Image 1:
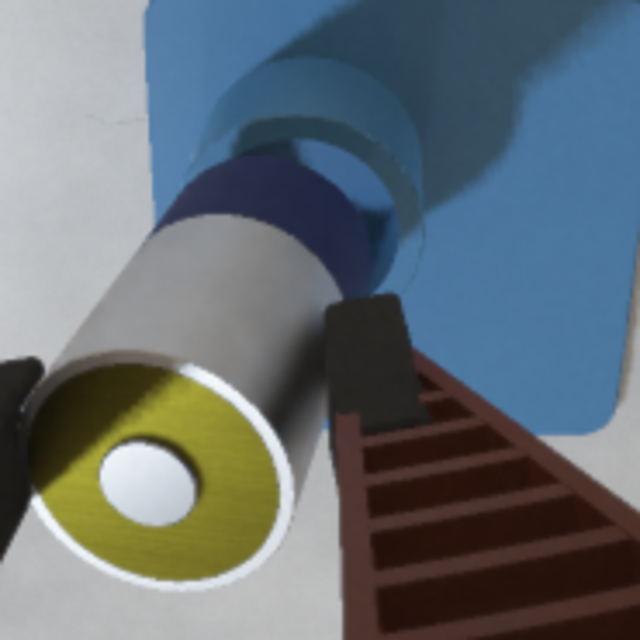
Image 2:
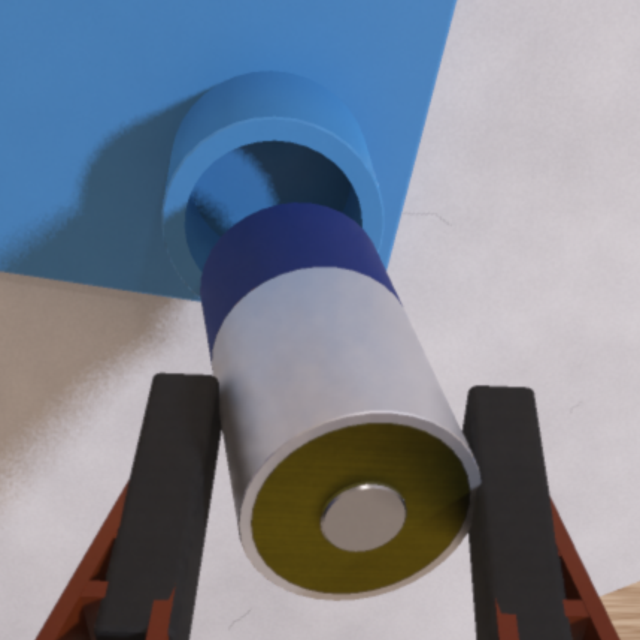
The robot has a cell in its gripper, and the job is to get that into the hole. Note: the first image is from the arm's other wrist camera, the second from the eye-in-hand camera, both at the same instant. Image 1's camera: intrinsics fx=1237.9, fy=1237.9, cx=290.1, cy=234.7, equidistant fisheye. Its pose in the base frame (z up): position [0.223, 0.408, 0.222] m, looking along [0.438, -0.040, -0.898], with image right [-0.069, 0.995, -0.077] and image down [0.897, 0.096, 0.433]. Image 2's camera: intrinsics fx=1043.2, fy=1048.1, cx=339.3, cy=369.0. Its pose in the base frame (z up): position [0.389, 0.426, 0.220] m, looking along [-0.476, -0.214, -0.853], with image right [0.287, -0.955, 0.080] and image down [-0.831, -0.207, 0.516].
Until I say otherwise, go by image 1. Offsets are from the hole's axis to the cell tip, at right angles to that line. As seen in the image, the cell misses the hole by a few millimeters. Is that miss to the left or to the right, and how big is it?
To the left, 4.2 mm
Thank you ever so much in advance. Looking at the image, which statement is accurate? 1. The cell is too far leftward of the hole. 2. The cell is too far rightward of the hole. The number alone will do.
1
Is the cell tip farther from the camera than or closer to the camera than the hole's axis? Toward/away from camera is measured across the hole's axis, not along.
closer
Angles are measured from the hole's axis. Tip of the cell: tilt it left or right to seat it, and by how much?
Left by 7°
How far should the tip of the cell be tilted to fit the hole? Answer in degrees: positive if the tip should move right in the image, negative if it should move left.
-7°
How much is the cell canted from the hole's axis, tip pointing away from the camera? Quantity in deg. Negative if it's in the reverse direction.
+1
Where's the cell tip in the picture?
(267, 255)
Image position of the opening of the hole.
(297, 233)
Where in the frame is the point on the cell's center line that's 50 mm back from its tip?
(177, 427)
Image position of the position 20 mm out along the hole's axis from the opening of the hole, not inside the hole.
(288, 290)
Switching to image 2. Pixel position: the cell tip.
(292, 286)
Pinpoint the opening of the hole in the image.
(274, 226)
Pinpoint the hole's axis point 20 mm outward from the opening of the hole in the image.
(277, 273)
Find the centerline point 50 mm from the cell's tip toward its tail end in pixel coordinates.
(346, 461)
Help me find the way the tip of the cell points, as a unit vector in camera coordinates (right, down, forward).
[-0.19, -0.56, 0.81]
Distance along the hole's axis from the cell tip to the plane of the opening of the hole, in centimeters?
1.62 cm
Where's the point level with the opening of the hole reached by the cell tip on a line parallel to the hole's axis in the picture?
(288, 248)
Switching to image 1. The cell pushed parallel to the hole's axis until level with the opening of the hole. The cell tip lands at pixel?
(276, 211)
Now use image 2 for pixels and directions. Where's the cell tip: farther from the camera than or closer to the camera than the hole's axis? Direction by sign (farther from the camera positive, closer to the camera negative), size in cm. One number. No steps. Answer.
+0.47
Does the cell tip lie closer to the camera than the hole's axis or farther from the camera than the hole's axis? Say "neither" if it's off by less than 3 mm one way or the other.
farther
